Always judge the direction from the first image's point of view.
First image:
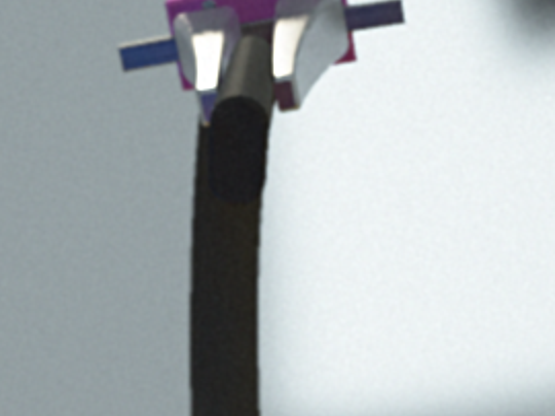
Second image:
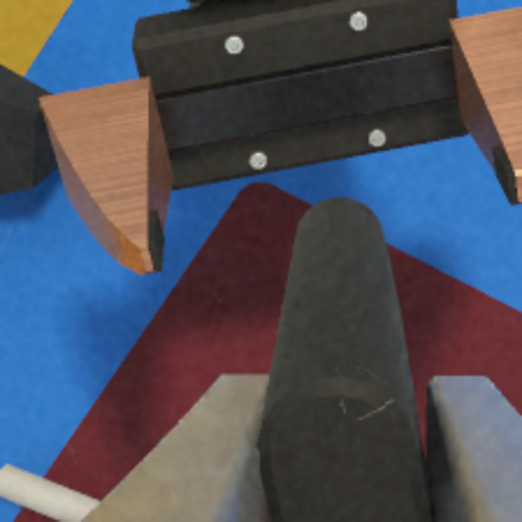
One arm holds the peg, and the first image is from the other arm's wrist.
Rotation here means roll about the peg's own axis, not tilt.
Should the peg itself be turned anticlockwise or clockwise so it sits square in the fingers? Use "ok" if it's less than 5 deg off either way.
Anticlockwise
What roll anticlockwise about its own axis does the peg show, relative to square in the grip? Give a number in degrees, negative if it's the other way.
-13
